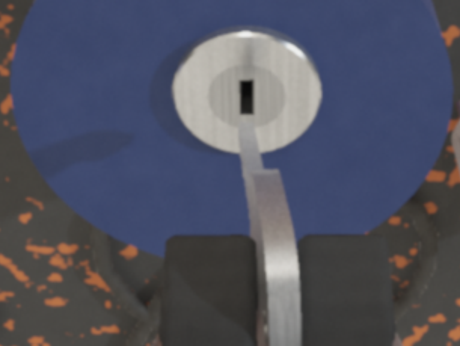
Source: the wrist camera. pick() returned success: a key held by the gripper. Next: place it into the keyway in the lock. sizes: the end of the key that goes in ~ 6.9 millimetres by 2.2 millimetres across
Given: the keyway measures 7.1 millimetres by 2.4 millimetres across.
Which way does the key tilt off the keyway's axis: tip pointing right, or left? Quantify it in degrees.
6° left
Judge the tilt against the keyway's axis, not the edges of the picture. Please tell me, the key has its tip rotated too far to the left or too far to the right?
Too far to the left.
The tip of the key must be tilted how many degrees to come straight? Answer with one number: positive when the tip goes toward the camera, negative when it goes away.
+12°
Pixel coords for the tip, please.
(245, 133)
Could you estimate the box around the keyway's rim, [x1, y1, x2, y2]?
[239, 79, 254, 114]
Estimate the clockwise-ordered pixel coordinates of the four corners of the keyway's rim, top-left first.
(239, 79), (253, 79), (254, 114), (240, 114)
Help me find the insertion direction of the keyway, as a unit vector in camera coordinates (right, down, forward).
[0.00, -0.55, 0.84]
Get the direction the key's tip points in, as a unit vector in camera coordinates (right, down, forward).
[-0.11, -0.36, 0.93]
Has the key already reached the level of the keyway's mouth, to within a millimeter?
no
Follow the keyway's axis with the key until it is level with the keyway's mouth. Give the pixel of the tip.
(246, 100)
